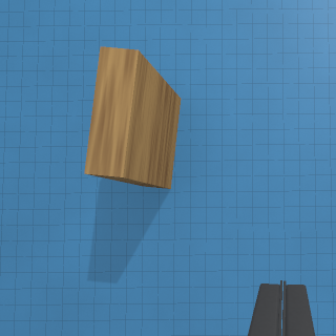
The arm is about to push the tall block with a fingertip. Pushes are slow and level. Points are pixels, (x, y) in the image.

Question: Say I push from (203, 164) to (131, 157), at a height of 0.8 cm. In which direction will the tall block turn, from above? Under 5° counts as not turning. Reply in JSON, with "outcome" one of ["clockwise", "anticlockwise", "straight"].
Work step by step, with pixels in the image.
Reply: In the image, it goes mostly left.
The center of mass is at (141, 129). Projected to the push's height, it's at (158, 140).
The push's line passes below the center of mass.
Pushing left, below the center of mass, turns it clockwise.
Answer: {"outcome": "clockwise"}
